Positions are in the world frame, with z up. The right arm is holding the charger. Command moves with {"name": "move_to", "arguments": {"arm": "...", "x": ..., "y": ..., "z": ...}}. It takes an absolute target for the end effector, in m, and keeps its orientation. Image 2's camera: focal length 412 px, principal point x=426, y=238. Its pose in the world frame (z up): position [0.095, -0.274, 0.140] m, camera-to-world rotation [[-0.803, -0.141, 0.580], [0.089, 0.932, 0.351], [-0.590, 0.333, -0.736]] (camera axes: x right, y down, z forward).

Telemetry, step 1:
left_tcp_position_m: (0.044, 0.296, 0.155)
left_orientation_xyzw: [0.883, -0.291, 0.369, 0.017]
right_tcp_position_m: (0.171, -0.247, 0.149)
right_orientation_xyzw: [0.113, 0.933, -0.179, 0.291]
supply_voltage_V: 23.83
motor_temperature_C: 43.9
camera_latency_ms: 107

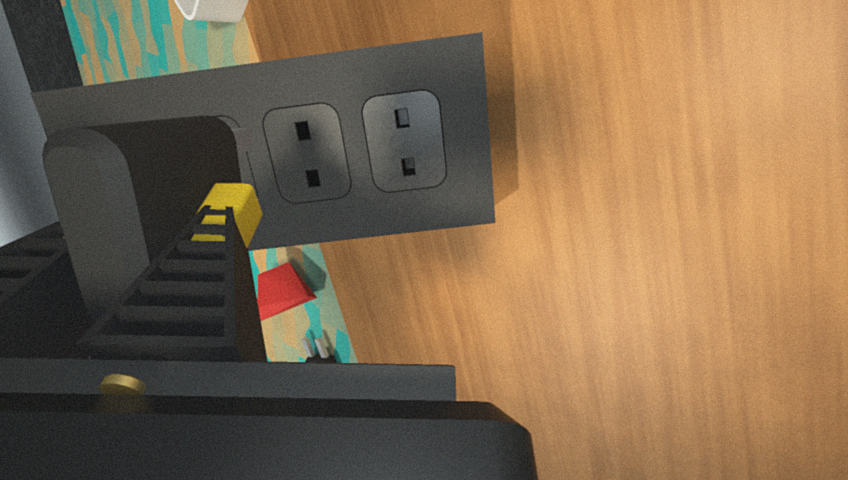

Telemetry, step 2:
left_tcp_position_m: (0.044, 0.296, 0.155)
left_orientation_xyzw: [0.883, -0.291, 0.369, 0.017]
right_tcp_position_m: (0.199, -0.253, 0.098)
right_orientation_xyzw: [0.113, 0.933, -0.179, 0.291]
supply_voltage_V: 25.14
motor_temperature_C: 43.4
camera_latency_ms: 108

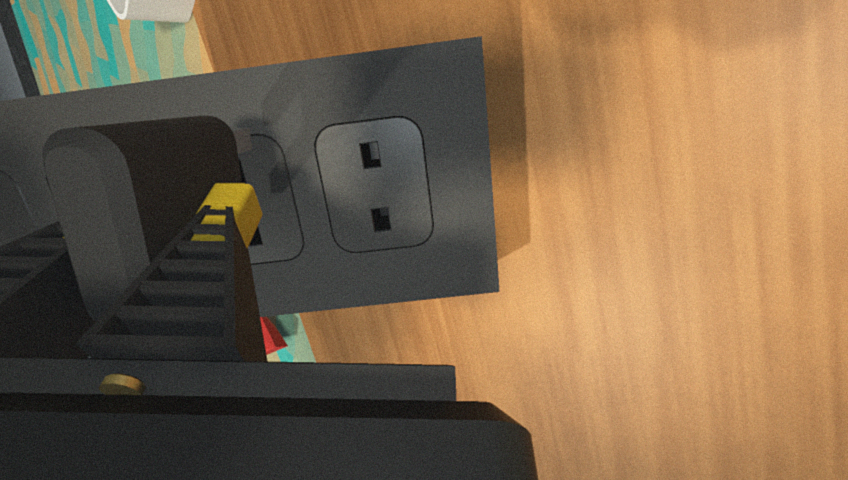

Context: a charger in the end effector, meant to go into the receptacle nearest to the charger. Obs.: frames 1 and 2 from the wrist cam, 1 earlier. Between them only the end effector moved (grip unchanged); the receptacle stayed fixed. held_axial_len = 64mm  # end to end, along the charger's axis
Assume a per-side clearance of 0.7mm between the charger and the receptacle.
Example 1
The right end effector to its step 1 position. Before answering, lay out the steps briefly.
Now at (0.199, -0.253, 0.098)
Move by (-0.028, 0.006, 0.051)
x: 0.199 - 0.028 = 0.171
y: -0.253 + 0.006 = -0.247
z: 0.098 + 0.051 = 0.149
=> {"name": "move_to", "arguments": {"arm": "right", "x": 0.171, "y": -0.247, "z": 0.149}}
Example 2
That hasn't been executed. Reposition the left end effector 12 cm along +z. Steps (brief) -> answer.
Now at (0.044, 0.296, 0.155)
Move by (0.000, 0.000, 0.120)
x: 0.044 + 0.000 = 0.044
y: 0.296 + 0.000 = 0.296
z: 0.155 + 0.120 = 0.275
=> {"name": "move_to", "arguments": {"arm": "left", "x": 0.044, "y": 0.296, "z": 0.275}}
